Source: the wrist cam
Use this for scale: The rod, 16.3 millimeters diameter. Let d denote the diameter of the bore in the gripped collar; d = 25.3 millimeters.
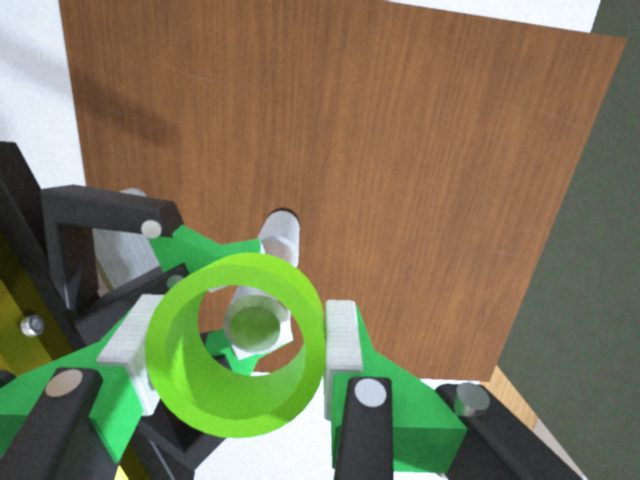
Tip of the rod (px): [255, 329]
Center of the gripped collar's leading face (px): [252, 322]
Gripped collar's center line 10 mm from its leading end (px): [242, 340]
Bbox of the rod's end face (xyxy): [229, 306, 280, 351]
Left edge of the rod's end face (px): [230, 323]
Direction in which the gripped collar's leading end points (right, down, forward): [0.01, -0.10, 0.99]
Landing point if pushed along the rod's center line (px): [254, 316]
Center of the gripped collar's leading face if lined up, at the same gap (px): [253, 336]
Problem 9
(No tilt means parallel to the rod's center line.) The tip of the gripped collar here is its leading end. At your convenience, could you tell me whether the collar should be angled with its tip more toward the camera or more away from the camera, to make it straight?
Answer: Toward
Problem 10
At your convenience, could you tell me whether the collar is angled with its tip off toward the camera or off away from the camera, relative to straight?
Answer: Away
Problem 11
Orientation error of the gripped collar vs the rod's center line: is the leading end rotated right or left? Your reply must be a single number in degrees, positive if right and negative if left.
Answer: +5
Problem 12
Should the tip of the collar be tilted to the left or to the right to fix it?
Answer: The tip should be tilted to the left.
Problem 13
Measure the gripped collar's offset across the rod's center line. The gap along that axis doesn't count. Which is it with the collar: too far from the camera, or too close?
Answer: Too close to the camera, 3.3 mm.
